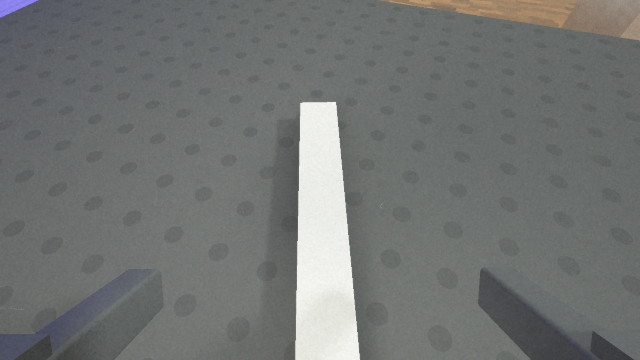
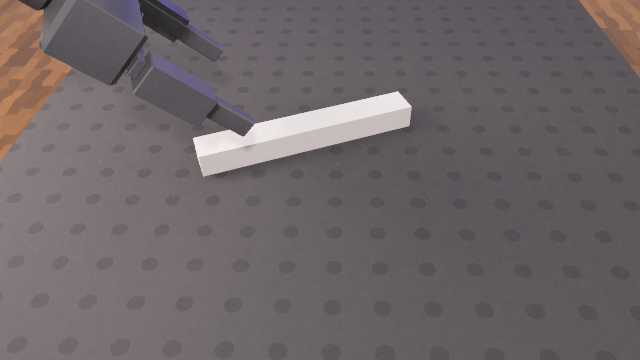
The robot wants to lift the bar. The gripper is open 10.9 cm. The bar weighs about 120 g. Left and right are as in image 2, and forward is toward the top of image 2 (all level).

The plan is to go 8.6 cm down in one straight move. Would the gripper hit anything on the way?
Yes.
